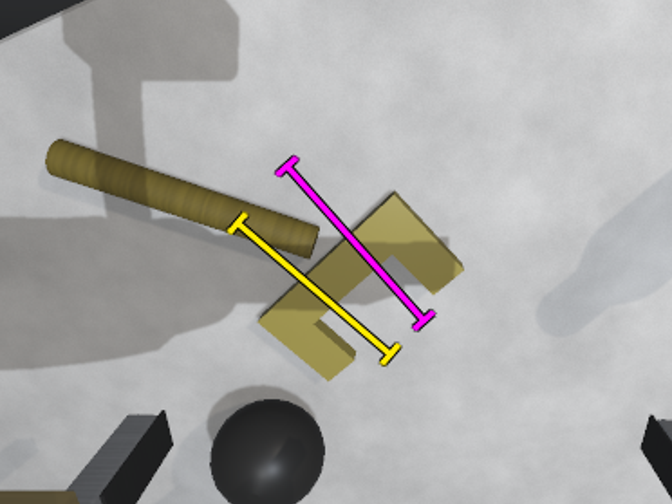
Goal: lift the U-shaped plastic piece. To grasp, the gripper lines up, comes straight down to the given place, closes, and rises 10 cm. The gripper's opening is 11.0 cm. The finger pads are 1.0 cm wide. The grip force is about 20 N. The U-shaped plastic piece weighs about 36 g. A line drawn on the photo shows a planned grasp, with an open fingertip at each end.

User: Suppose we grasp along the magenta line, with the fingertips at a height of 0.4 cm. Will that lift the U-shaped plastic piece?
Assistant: Yes.
